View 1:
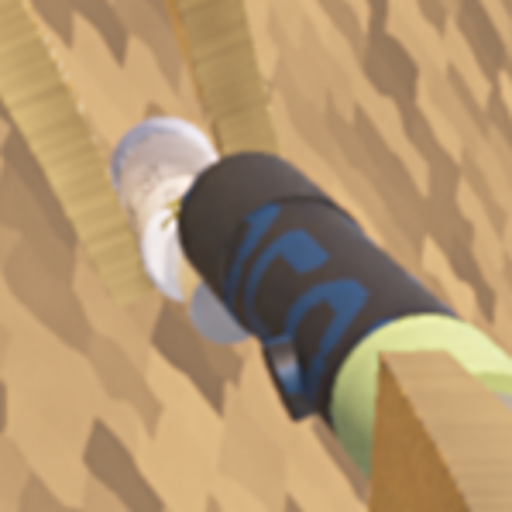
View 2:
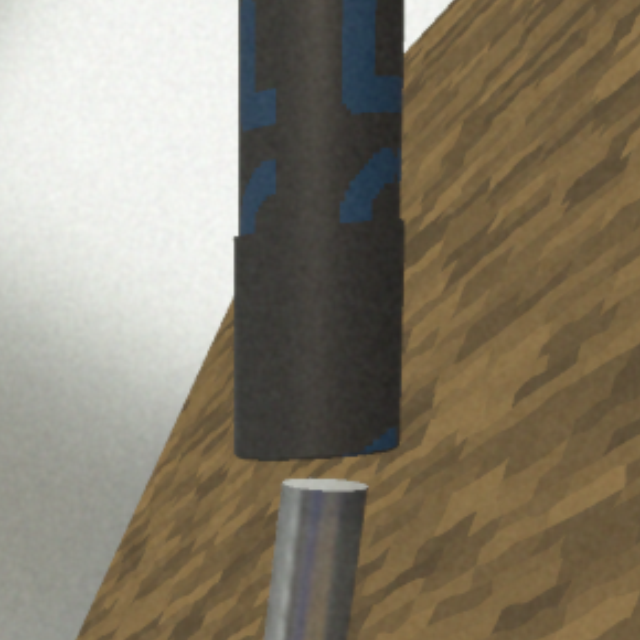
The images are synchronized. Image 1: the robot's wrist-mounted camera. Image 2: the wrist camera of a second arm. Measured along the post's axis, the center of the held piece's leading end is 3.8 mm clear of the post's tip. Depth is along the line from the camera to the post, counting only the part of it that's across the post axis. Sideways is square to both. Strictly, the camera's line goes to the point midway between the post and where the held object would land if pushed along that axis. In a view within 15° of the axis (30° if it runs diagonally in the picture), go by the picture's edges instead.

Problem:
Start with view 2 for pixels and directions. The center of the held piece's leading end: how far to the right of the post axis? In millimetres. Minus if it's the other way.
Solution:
-1.1

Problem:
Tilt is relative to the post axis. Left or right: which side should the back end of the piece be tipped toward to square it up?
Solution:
Right

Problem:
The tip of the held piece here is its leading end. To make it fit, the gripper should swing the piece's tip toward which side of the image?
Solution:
Left

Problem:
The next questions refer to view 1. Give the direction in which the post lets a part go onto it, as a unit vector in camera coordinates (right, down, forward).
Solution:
[0.10, -0.26, 0.96]

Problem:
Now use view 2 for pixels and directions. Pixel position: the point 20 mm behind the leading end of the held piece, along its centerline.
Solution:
(318, 194)

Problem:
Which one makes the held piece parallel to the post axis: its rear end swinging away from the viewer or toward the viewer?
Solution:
Toward

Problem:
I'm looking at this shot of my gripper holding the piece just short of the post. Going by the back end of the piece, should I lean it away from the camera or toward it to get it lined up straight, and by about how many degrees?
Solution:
Toward the camera, 2.2°

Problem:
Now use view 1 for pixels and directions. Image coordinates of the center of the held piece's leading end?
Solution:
(246, 220)

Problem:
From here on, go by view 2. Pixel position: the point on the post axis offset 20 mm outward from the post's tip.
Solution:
(354, 243)

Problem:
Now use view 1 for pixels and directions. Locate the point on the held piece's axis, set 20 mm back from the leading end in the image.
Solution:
(303, 279)

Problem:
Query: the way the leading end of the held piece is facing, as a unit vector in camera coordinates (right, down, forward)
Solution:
[-0.01, -0.30, 0.96]

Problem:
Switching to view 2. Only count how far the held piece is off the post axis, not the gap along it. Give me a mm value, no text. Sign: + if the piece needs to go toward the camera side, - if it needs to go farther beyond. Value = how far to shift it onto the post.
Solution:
-8.9

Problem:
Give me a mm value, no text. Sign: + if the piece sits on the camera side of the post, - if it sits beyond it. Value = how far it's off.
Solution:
8.9

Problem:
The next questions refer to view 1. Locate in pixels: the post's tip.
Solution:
(229, 306)

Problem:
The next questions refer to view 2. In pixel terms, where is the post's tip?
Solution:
(324, 484)

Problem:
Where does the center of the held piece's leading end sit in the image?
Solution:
(315, 452)

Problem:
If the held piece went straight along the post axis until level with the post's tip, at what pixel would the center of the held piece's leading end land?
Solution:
(309, 499)

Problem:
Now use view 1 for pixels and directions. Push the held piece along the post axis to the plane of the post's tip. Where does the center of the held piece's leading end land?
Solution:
(241, 211)

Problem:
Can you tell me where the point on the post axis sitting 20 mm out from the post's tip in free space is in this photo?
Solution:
(257, 365)
